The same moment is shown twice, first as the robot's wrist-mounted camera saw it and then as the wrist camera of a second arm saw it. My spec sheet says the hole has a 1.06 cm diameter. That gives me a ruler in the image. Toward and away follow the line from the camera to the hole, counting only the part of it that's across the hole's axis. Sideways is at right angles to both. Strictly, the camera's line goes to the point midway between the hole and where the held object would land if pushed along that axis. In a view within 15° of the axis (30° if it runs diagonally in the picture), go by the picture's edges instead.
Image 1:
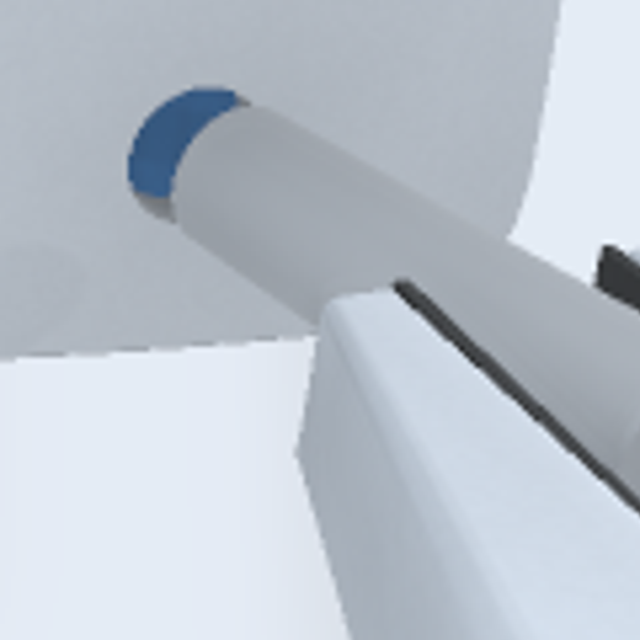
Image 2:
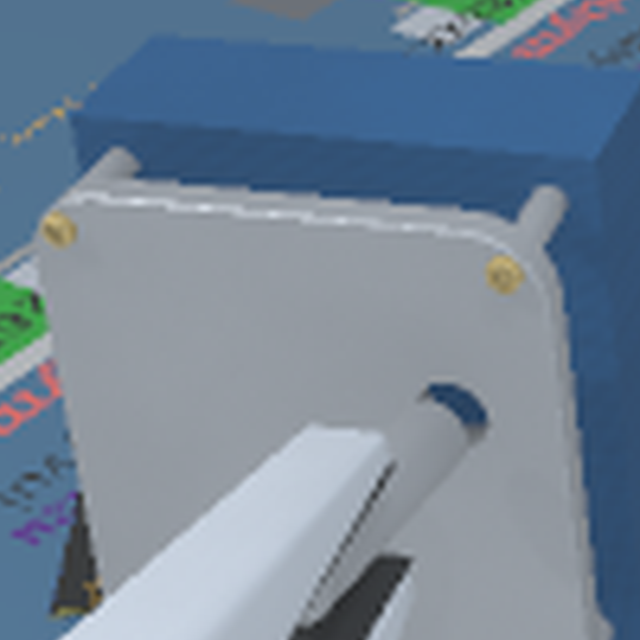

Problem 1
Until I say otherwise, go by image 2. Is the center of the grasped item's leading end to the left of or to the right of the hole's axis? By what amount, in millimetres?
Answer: Left, 0.9 mm
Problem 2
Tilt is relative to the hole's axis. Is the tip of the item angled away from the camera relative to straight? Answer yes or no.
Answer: yes
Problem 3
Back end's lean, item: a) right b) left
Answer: b
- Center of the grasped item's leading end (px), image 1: [235, 176]
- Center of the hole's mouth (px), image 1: [197, 156]
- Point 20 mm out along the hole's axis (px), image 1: [307, 273]
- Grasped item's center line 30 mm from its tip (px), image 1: [525, 359]
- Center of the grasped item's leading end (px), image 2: [430, 437]
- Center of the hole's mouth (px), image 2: [451, 416]
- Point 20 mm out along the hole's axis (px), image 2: [395, 508]
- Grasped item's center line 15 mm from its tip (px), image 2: [385, 484]
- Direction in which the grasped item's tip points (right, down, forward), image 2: [0.30, -0.16, 0.94]
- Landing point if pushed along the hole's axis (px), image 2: [446, 412]
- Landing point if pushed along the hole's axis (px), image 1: [206, 146]
